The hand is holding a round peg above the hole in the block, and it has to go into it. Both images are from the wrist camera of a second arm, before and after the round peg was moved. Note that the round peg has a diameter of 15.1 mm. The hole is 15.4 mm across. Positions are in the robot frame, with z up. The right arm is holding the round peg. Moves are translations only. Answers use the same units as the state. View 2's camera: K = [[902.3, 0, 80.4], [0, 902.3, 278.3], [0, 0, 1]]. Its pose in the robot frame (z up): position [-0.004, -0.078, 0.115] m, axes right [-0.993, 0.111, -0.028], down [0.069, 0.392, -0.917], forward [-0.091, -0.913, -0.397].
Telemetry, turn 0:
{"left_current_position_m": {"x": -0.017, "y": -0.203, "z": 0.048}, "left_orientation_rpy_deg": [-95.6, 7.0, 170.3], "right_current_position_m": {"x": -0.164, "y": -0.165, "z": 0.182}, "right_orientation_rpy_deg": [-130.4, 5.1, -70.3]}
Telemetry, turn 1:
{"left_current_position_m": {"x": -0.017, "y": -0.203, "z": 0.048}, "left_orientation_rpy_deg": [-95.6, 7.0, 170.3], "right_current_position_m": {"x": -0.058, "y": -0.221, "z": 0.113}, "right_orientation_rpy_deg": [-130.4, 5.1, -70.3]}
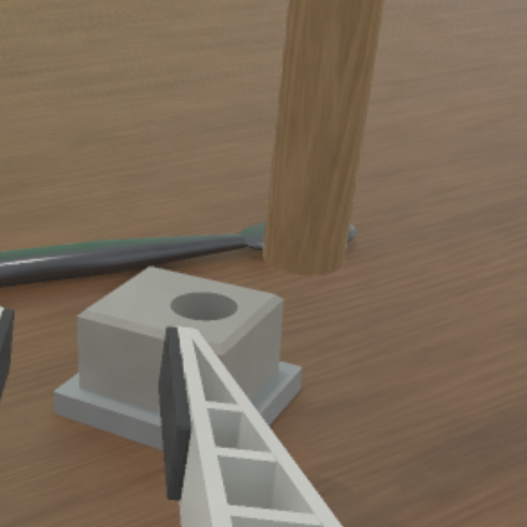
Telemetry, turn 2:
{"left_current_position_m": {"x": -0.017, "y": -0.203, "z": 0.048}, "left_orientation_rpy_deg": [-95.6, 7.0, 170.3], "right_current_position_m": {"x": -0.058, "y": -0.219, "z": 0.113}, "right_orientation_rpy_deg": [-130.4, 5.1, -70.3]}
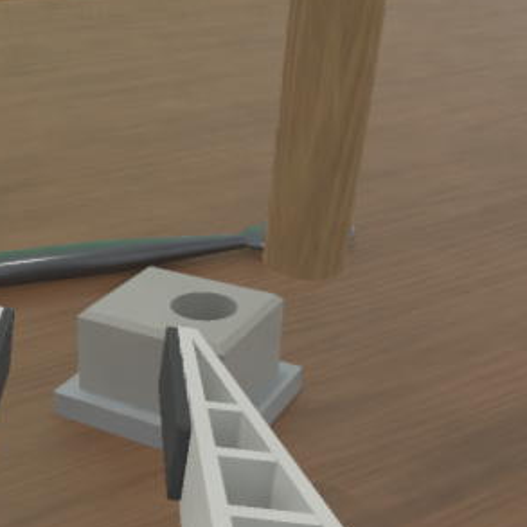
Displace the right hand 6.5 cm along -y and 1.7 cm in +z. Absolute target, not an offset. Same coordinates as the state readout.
{"x": -0.058, "y": -0.284, "z": 0.130}
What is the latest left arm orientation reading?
[-95.6, 7.0, 170.3]
